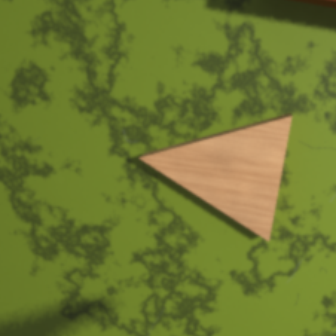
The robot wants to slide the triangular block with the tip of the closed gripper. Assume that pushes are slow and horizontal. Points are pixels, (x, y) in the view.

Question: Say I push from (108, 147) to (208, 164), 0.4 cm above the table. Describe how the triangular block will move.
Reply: It slides along with almost no turn.
